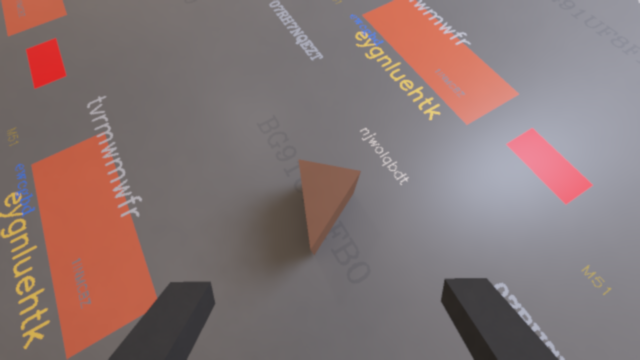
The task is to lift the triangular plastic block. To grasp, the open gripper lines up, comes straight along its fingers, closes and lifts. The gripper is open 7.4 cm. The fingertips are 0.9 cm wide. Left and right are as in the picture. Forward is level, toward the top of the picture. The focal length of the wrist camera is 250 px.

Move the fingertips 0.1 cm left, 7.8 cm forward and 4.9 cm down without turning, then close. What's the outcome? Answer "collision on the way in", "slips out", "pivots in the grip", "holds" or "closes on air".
closes on air

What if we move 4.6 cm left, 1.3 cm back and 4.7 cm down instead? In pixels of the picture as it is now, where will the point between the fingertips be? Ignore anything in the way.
[233, 312]

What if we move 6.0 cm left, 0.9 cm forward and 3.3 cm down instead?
[198, 262]
